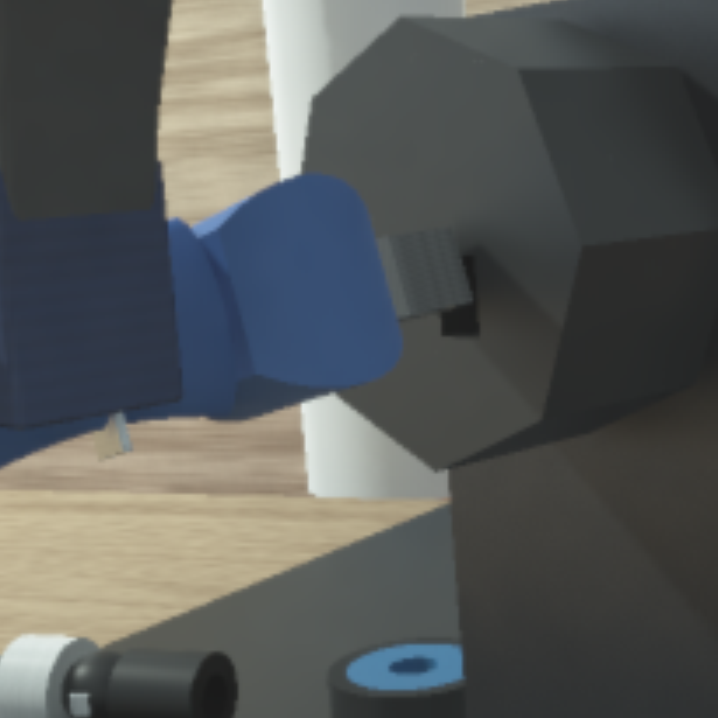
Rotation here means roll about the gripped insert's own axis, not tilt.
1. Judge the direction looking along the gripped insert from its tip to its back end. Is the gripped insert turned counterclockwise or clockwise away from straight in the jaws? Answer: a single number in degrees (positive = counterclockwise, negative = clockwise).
-14
